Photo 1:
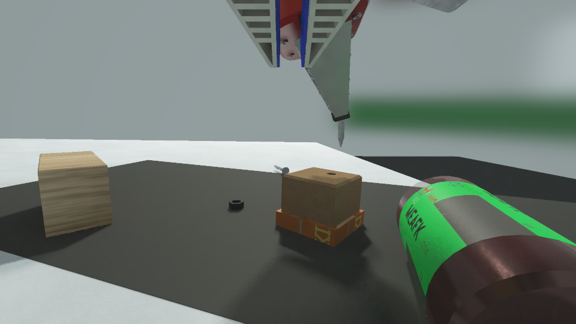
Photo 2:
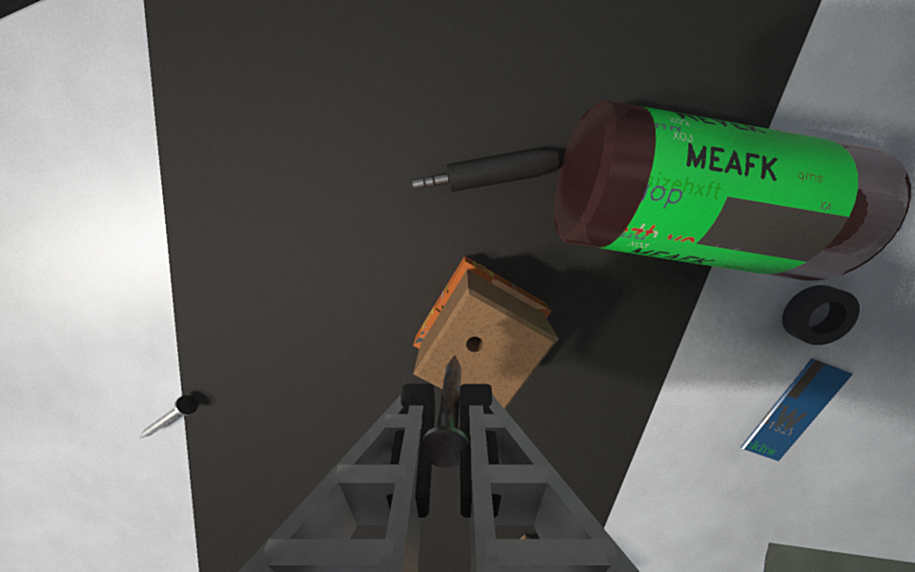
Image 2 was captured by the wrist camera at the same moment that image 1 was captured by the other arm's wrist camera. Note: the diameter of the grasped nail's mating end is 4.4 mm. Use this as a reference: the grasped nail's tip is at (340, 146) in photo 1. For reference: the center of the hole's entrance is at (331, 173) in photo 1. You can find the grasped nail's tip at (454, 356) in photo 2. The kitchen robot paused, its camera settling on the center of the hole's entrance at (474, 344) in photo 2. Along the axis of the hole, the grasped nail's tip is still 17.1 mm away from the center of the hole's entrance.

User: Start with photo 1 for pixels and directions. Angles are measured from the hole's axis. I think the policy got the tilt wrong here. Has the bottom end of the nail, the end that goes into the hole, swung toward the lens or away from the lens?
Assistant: toward
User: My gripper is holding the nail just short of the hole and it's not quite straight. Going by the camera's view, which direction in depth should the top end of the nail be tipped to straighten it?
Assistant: Toward the camera
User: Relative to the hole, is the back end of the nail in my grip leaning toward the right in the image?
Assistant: No
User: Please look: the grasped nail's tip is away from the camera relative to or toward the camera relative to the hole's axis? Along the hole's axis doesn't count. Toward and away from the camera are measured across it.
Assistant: Away
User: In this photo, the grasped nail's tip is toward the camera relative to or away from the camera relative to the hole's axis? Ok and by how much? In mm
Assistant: 6.7 mm away
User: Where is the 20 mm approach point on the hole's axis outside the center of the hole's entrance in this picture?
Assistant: (333, 143)
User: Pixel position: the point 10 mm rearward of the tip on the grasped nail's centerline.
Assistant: (341, 131)
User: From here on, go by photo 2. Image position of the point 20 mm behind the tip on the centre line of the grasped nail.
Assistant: (450, 401)
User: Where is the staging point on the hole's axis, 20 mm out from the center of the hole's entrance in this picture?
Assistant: (477, 377)
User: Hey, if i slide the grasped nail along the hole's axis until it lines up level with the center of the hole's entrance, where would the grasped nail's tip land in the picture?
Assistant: (455, 330)
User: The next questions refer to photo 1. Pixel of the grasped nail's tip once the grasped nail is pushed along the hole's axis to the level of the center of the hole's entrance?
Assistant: (339, 172)
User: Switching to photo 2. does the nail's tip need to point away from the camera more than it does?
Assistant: yes
